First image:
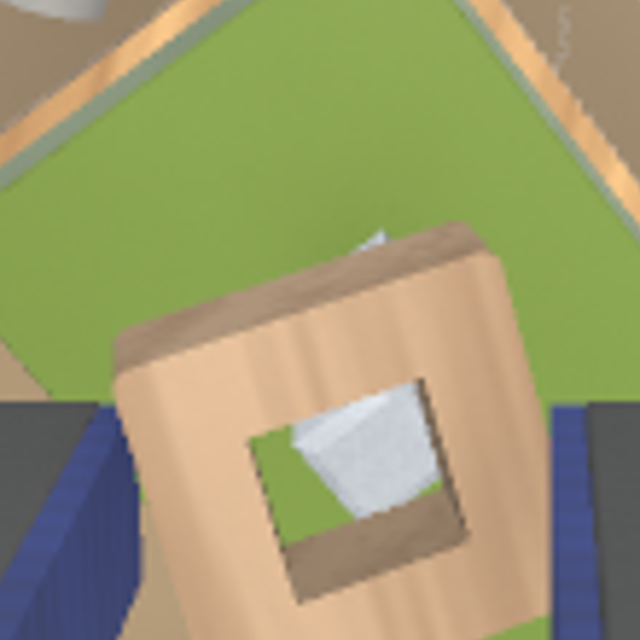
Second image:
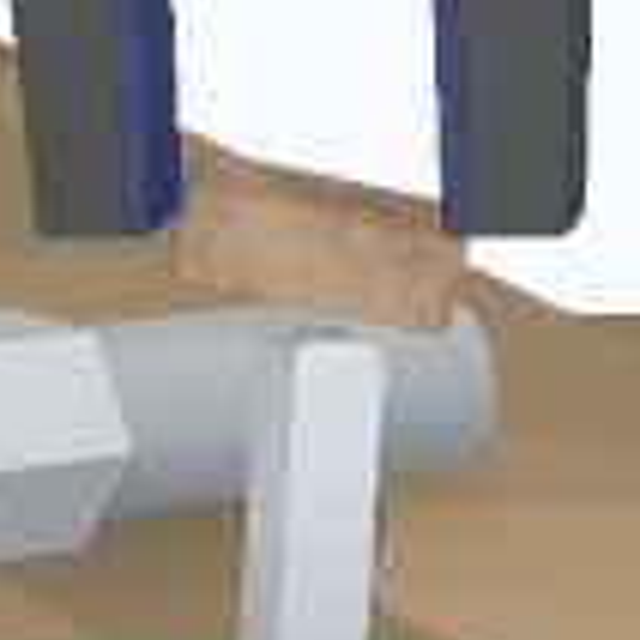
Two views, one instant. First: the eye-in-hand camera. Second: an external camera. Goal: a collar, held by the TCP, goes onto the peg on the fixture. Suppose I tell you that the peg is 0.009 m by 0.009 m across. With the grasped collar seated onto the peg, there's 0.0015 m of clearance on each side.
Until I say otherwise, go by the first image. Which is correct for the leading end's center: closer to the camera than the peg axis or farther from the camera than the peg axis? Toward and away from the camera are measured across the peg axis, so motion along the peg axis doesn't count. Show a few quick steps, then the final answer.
The first image: leading end at (341, 440), peg at (378, 460)
The second image: leading end at (305, 286), peg at (321, 334)
Let g be the gap along the axis, d the offset away from the first image's camera, and s the offset to the right in the first image
s ≈ -2.6 mm
In the first image it looks -1.5 mm out along the axis: 0.43 g + 0.9 d + 0.02 s = -1.5
In the second image it looks 4.5 mm out along the axis: 0.98 g - 0.19 d - 0.04 s = 4.5
Solving: g = 3.8 mm, d = -3.4 mm
Answer: Closer
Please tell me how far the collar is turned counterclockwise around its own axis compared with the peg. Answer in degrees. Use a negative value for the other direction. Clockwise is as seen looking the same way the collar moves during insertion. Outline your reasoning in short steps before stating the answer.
Across its leading end, its midline runs from (162, 503) to (513, 380)
Matched to the peg, that would run from (195, 561) to (483, 323)
So it's rolled about 22° clockwise
Answer: -22
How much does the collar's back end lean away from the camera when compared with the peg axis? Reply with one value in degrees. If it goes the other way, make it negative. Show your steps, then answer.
Leading end at (341, 440)
10 mm back along its center line: (362, 497)
If it were straight, that would be at (340, 508)
The difference has a component of 8.5 px closer to the camera
At about 14.32 px/mm, that's 8.5 / 14.32 = 0.6 mm
Its back end leans asin(0.6 / 10) = 3° that way, so its leading end points farther from the camera
Answer: -3
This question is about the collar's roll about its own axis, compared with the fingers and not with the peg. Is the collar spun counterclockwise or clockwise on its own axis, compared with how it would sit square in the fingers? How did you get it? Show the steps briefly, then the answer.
Across its leading end, its midline runs from (162, 503) to (513, 380)
Square in the fingers, that would run from (154, 458) to (518, 424)
So it's rolled about 15° counterclockwise
Answer: Counterclockwise
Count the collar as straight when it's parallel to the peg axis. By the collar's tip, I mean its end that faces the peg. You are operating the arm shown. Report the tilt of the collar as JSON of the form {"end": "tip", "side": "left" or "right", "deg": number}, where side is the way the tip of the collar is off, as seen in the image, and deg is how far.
{"end": "tip", "side": "left", "deg": 8}
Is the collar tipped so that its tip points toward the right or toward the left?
Its tip points toward the left.
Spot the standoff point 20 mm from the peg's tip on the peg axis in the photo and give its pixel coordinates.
(381, 606)
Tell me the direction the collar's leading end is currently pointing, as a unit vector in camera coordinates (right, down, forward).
[-0.25, -0.11, 0.96]
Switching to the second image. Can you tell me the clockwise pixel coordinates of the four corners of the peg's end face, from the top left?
(275, 328), (339, 327), (368, 341), (303, 342)
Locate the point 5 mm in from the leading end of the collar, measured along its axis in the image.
(317, 234)
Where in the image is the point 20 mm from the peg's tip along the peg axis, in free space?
(335, 124)
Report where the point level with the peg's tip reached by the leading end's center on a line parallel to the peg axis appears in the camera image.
(303, 325)
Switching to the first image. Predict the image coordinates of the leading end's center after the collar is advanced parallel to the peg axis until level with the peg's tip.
(342, 418)
